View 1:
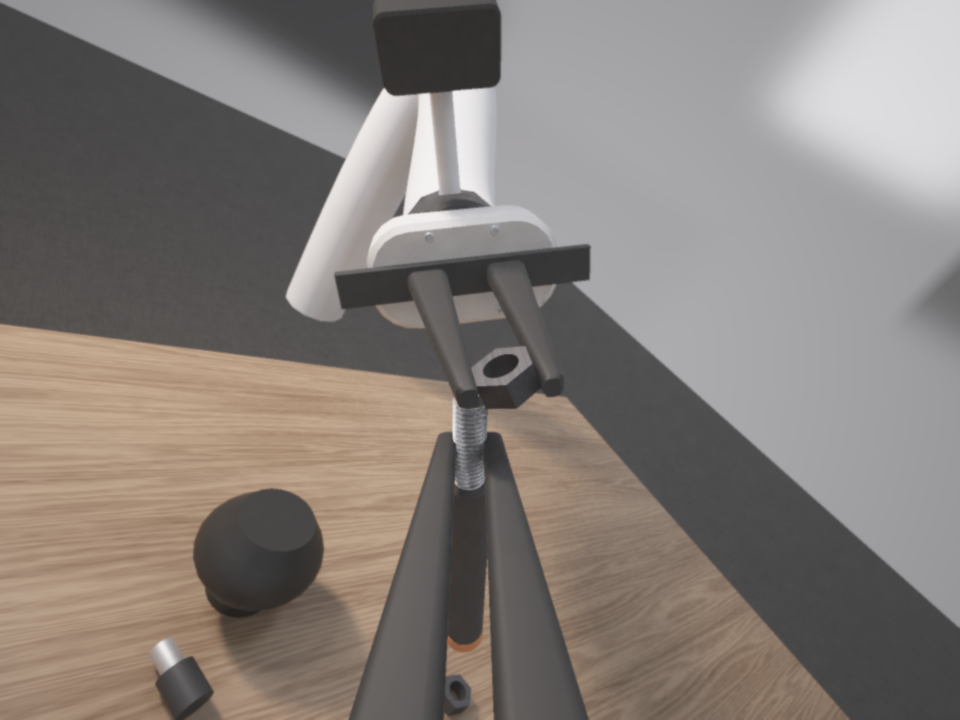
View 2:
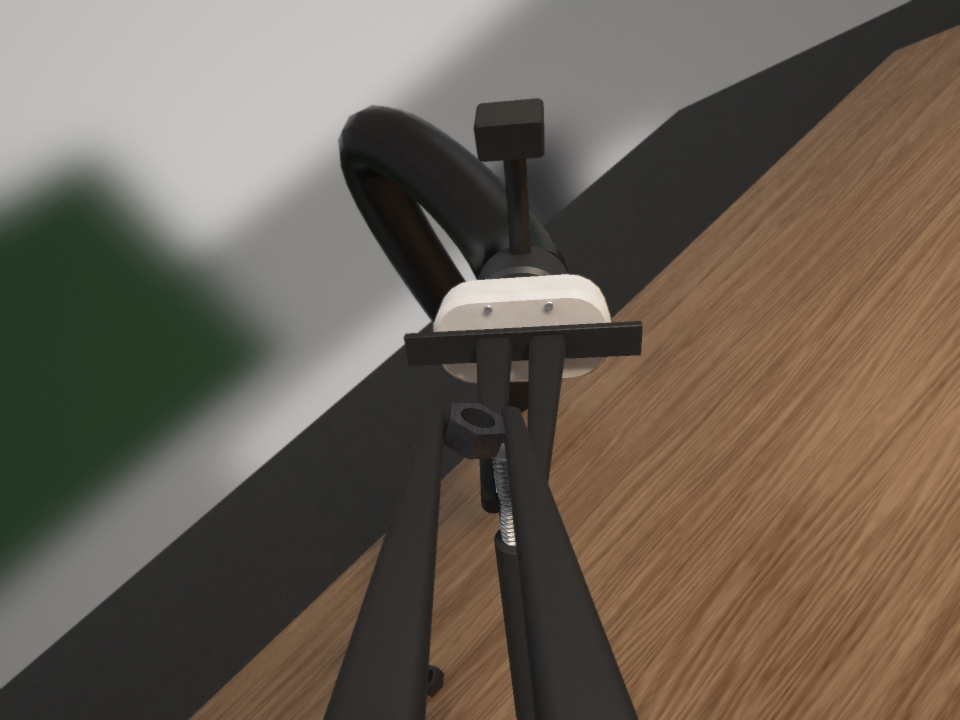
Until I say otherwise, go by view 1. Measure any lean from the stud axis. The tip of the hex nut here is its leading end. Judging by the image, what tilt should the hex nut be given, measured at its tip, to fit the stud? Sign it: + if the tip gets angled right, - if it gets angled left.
-23°
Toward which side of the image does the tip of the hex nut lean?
Right
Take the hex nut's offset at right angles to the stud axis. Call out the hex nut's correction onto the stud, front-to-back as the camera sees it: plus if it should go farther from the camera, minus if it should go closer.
-0.9 mm
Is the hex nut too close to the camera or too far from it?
Too far
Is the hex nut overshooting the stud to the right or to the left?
right
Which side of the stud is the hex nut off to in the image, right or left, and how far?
Right, 13.2 mm
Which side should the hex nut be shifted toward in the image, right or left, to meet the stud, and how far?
Left, 13.2 mm
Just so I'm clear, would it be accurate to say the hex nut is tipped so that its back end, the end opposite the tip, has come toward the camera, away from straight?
Yes
